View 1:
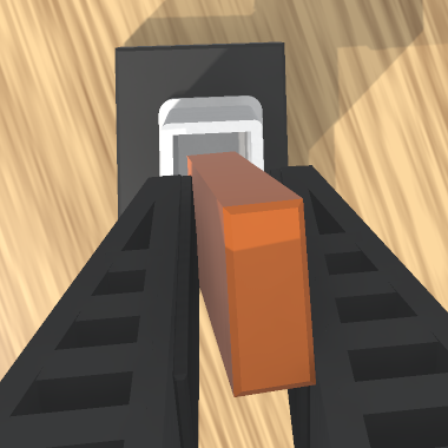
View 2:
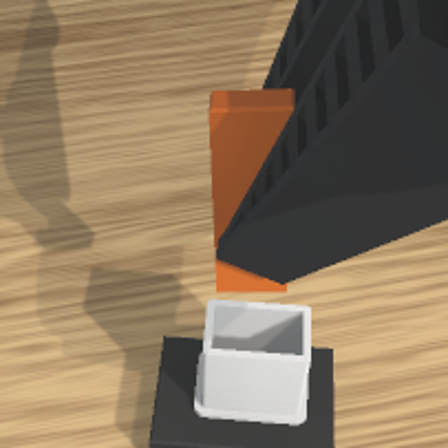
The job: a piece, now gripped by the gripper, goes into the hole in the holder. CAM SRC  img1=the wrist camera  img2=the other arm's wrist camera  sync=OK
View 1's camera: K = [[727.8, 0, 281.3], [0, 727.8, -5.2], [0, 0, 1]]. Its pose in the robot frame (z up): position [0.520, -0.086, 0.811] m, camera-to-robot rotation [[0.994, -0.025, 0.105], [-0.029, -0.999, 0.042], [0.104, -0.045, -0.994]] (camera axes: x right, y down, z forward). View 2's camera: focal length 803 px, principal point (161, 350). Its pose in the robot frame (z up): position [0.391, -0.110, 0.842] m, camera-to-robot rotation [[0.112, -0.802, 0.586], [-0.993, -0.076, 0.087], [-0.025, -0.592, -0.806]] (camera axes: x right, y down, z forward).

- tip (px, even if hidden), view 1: (213, 206)
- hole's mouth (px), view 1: (213, 197)
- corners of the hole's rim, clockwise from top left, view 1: (172, 134), (251, 131), (254, 260), (175, 265)
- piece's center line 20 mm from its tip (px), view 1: (229, 232)
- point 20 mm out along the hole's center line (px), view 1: (215, 227)
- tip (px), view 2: (251, 283)
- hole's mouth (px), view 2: (258, 329)
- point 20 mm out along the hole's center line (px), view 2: (264, 278)
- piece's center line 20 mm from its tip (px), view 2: (251, 217)
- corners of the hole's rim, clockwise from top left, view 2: (215, 305), (303, 311), (303, 355), (210, 348)
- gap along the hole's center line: 18.2 mm
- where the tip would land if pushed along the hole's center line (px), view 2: (247, 329)
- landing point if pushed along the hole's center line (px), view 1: (212, 182)

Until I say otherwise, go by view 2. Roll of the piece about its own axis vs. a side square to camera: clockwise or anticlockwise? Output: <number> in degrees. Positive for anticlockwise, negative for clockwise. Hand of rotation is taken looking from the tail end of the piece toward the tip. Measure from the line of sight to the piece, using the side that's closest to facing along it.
-1

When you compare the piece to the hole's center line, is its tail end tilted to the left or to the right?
left

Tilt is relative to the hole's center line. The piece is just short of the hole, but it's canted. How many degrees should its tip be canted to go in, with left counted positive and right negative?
+4°

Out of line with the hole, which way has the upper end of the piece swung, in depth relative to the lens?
Away from the lens

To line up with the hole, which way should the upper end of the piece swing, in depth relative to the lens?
Toward the lens

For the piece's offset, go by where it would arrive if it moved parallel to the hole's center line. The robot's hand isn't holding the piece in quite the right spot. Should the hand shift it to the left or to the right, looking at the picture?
It should shift it to the right.

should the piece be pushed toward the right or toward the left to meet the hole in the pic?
toward the right

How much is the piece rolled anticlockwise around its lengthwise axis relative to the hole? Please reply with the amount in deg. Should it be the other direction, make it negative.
2

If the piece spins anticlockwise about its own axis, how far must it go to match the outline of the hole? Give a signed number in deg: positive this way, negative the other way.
-2
